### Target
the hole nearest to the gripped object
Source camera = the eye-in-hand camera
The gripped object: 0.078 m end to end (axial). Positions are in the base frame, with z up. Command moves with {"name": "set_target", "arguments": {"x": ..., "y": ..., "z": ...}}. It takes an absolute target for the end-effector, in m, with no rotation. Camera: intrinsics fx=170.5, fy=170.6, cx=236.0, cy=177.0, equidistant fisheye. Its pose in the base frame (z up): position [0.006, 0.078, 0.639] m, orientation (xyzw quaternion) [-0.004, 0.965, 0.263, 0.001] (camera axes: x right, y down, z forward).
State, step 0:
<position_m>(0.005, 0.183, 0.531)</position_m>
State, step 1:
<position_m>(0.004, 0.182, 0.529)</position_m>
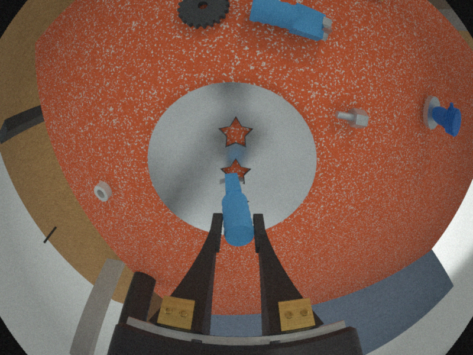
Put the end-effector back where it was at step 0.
{"name": "set_target", "arguments": {"x": 0.005, "y": 0.183, "z": 0.531}}
